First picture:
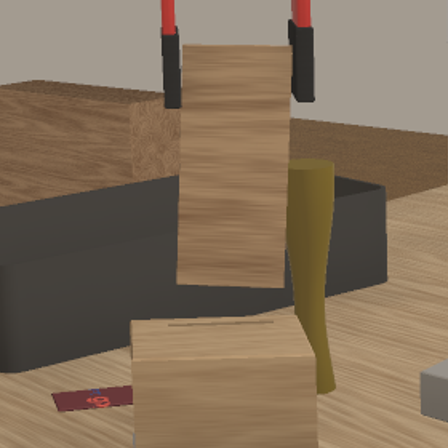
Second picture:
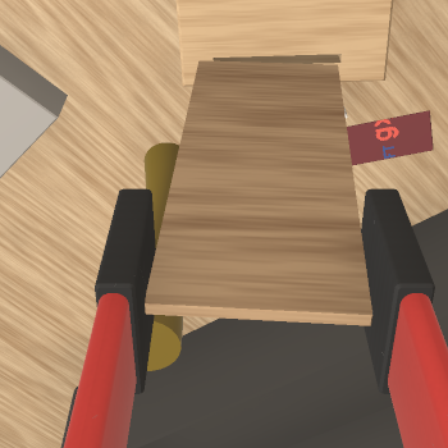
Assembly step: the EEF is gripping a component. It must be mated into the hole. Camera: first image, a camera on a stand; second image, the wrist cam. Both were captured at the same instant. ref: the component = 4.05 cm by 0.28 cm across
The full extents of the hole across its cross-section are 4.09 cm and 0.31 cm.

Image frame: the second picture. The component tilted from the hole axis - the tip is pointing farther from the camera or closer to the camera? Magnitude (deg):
closer, 1°

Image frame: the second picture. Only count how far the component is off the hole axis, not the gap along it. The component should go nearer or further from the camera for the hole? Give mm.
Further, 7.1 mm.

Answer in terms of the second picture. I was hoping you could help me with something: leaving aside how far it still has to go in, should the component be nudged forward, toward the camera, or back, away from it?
back

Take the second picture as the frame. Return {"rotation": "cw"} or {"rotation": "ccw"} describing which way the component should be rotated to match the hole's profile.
{"rotation": "ccw"}

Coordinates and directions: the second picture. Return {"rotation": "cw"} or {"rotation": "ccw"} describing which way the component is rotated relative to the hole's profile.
{"rotation": "cw"}

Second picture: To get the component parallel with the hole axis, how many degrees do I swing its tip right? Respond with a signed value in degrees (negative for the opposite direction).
-4

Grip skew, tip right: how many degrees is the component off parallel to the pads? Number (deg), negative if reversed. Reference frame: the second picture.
+4
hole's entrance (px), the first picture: (220, 323)
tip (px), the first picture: (229, 285)
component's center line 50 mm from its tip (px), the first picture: (233, 157)
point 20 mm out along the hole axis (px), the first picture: (218, 274)
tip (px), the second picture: (267, 66)
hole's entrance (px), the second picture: (277, 60)
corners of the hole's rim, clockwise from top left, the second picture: (213, 57), (341, 53), (340, 62), (213, 66)
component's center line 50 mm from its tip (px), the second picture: (263, 169)
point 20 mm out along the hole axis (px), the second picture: (281, 90)
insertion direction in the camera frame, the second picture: [0.00, -0.53, 0.85]
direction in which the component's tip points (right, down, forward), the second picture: [0.07, -0.55, 0.83]
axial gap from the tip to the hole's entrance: 1.75 cm
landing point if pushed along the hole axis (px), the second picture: (265, 41)
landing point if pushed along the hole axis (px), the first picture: (231, 328)
